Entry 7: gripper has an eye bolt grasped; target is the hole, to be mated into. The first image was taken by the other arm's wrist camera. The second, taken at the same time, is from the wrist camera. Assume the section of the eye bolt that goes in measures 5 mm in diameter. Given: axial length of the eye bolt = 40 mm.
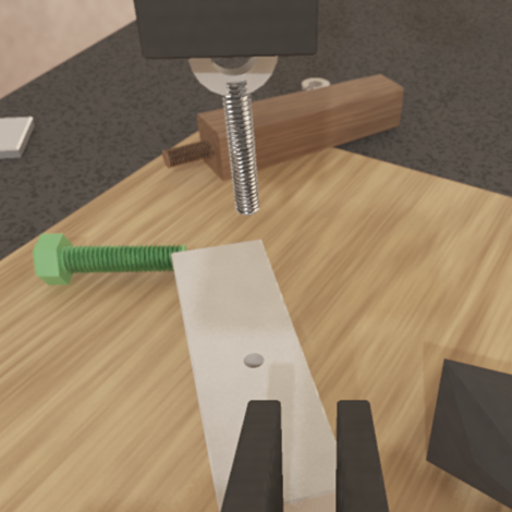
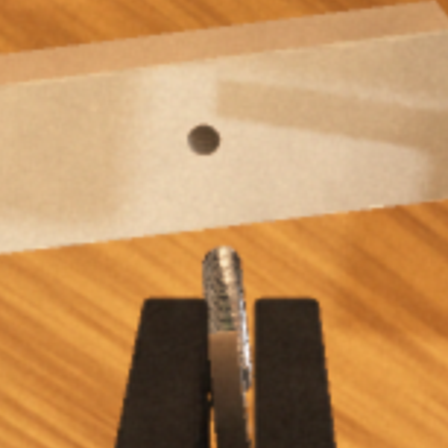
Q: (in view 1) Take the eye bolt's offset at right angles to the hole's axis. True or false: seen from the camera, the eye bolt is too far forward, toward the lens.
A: True
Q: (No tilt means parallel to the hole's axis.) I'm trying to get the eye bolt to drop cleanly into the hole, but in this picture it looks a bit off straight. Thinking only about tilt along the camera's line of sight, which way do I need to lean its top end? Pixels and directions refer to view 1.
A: Away from the camera
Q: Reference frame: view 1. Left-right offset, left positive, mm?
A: -1 mm
